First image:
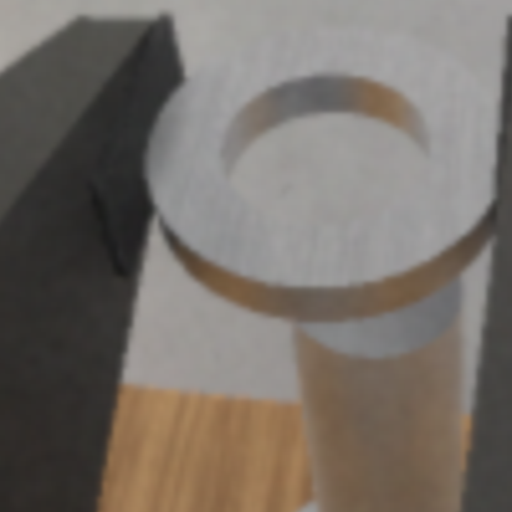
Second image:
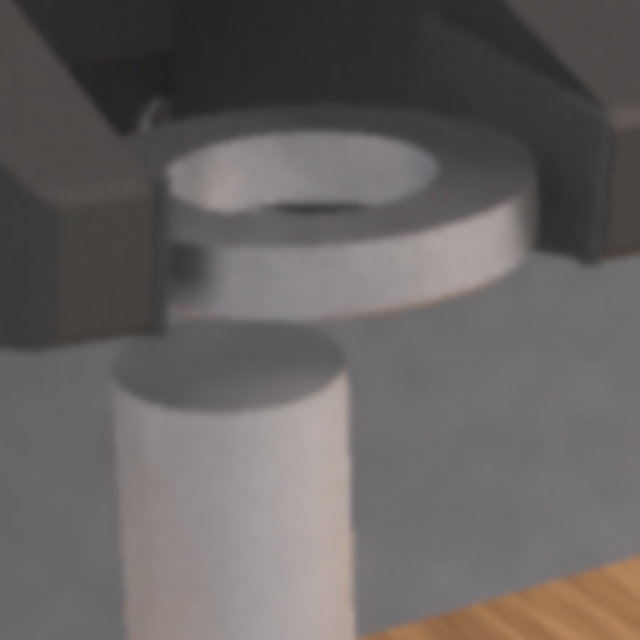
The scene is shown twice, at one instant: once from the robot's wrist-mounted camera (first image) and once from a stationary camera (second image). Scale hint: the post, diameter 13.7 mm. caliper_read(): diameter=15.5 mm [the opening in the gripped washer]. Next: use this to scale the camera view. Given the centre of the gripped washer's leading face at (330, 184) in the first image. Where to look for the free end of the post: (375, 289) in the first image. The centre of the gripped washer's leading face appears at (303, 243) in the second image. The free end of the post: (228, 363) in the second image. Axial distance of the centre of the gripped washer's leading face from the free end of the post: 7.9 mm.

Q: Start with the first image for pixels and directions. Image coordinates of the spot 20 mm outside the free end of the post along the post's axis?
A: (365, 92)
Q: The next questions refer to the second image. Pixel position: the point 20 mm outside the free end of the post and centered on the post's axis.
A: (214, 36)
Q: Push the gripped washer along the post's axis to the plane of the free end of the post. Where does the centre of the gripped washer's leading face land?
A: (308, 370)
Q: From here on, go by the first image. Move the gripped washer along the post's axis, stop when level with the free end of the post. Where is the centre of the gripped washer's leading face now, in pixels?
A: (336, 255)
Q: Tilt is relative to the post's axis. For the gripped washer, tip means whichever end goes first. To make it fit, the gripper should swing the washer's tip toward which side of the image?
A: Left
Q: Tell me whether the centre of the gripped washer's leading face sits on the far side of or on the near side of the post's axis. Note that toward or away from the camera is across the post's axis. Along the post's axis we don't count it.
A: far side
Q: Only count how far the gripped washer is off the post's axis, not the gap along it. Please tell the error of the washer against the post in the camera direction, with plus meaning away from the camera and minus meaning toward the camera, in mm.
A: +4 mm
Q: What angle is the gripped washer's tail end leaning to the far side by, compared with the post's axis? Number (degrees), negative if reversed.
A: -4
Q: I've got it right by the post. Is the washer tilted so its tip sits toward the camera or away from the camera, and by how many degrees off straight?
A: Tip away from the camera, 4°
